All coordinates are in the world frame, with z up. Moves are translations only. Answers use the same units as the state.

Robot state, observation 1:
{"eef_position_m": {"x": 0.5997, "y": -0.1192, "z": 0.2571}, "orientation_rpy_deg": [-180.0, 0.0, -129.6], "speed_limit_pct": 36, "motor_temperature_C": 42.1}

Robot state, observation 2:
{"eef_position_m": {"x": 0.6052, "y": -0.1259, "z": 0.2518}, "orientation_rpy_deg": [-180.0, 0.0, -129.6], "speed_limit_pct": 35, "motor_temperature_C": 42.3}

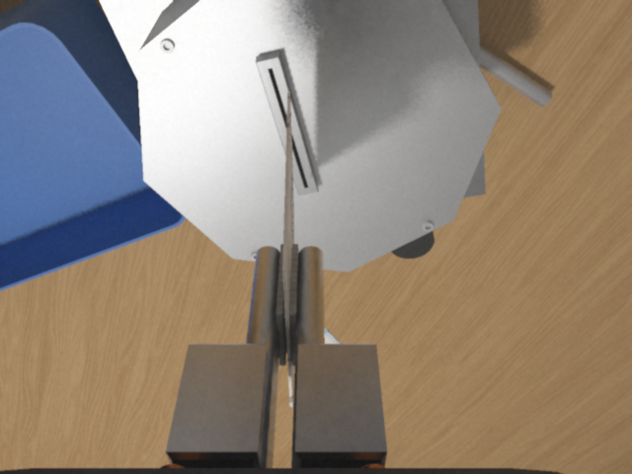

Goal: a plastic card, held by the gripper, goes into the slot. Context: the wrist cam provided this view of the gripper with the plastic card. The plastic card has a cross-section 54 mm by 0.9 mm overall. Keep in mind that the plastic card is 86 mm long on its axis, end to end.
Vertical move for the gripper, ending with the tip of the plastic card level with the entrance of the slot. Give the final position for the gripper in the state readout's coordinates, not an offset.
{"x": 0.6052, "y": -0.1259, "z": 0.2336}
